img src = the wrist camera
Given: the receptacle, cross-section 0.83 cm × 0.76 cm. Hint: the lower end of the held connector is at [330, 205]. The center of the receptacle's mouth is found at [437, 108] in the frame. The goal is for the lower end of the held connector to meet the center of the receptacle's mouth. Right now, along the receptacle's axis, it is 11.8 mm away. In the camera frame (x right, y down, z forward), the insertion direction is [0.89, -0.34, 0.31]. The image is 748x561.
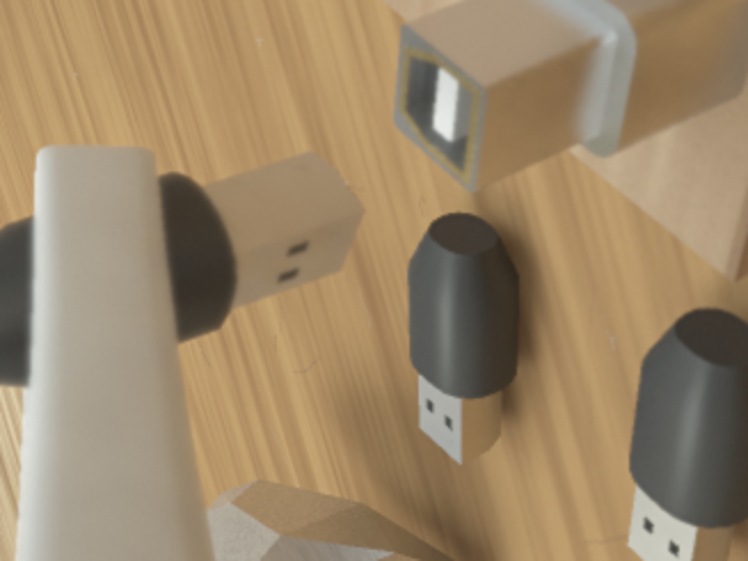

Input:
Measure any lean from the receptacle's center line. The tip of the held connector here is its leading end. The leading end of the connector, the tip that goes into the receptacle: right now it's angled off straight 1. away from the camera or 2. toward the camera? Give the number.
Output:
1

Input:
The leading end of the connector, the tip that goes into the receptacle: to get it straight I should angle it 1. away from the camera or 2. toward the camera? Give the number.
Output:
2

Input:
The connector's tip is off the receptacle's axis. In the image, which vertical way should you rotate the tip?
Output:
Up

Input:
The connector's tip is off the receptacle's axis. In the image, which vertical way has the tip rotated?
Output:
Down

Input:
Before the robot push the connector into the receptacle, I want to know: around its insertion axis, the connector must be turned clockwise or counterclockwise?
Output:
Counterclockwise

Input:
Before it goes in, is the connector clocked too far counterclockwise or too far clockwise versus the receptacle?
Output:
clockwise

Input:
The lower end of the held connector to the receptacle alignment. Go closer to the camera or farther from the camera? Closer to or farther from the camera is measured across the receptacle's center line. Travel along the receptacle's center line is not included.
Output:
closer

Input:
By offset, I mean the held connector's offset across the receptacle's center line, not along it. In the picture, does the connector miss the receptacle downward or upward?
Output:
It misses downward in the picture.
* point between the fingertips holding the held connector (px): [86, 229]
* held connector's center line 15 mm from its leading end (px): [164, 261]
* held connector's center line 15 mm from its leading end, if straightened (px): [168, 278]
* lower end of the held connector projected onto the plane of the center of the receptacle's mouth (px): [450, 152]
